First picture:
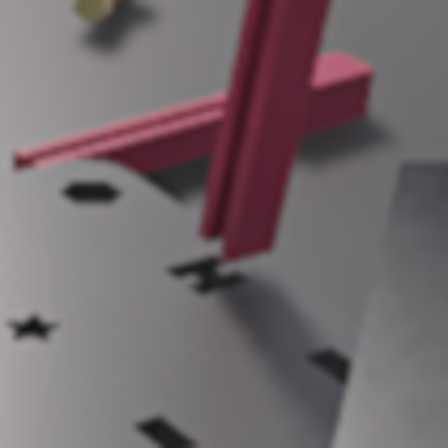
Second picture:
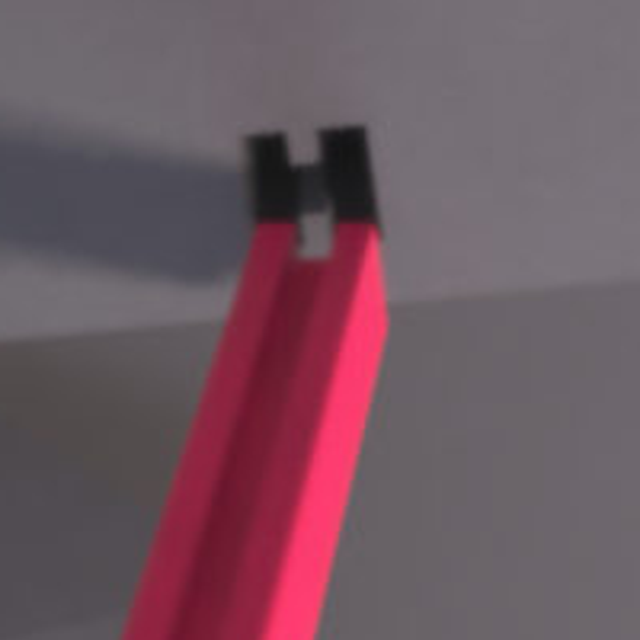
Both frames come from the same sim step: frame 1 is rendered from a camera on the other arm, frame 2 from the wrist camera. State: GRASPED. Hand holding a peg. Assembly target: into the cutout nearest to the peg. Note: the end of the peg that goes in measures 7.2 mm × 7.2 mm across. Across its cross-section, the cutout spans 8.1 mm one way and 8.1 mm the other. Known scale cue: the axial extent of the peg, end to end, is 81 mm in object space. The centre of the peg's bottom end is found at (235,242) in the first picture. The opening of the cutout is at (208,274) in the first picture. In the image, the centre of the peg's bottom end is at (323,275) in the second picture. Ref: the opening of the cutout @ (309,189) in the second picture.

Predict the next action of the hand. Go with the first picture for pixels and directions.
Swing the peg's back end 5° left and 7° to the far side, pivoting on its leading end. Move the peg 3 mm left and 3 mm to the near side. Then push it straight in.
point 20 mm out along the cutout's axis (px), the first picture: (222,134)
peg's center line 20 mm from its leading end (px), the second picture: (272,456)
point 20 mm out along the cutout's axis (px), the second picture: (310,360)
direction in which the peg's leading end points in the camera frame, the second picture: [0.00, -0.65, 0.76]
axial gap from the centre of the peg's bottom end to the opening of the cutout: 3 mm
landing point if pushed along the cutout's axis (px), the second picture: (322,248)
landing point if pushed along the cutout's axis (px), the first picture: (233,265)
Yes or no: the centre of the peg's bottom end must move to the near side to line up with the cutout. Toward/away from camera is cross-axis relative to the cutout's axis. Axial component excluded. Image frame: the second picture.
yes
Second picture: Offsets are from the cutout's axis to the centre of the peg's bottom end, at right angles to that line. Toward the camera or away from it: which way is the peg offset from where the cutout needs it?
Away
